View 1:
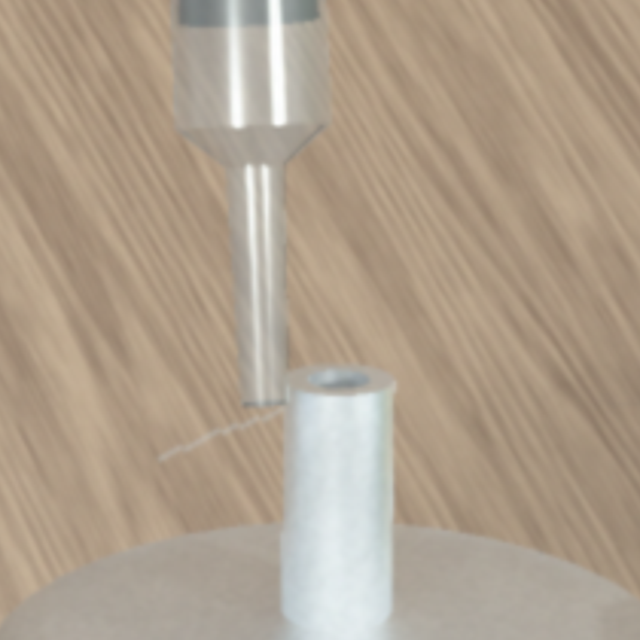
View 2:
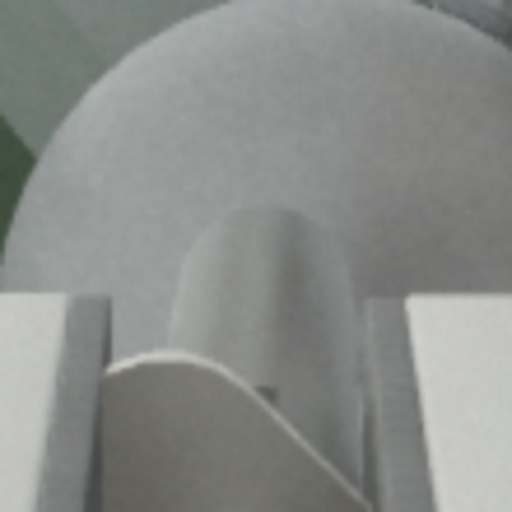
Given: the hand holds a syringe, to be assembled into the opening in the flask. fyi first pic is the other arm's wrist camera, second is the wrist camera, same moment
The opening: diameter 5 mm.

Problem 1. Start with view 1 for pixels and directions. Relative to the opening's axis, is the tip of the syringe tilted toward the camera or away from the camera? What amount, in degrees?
Toward, 11°
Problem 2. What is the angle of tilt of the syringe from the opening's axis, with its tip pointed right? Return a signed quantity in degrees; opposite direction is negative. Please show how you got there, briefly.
Tip at x=264, y=403
20 mm back along its center line: x=253, y=136
If it were straight, that would be at x=266, y=139
The difference has a component of 14.2 px left
At about 13.26 px/mm, that's 14.2 / 13.26 = 1.1 mm
Its rear end leans asin(1.1 / 20) = 3° that way, so its tip points right
Answer: 3
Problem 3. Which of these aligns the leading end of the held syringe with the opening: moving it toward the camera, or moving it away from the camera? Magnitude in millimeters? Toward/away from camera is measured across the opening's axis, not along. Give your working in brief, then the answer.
View 1: tip at x=264, y=403, opening at x=339, y=379
View 2: tip at x=269, y=229, opening at x=280, y=376
Let g be the gap along the axis, d the offset away from view 1's camera, and s the offset to the right in view 1
s ≈ -5.7 mm
In view 1 it looks -1.8 mm out along the axis: 0.96 g + 0.29 d + 0.01 s = -1.8
In view 2 it looks -8.7 mm across the axis (down is positive): 1.0 d - 0.05 s = -8.7
Solving: g = 0.9 mm, d = -9.0 mm
Answer: Away, 9.0 mm
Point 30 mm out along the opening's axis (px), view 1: x=342, y=4
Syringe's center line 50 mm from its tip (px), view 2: x=257, y=411
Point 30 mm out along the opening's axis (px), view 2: x=205, y=439
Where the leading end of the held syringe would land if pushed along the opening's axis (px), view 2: x=271, y=229
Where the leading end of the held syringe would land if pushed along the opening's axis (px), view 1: x=264, y=414
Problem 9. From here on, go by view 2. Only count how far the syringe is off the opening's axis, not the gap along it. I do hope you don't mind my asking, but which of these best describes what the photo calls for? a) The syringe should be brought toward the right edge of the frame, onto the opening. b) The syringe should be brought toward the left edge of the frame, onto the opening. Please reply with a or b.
a
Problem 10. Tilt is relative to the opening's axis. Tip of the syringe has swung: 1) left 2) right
1
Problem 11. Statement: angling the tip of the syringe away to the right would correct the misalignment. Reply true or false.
true
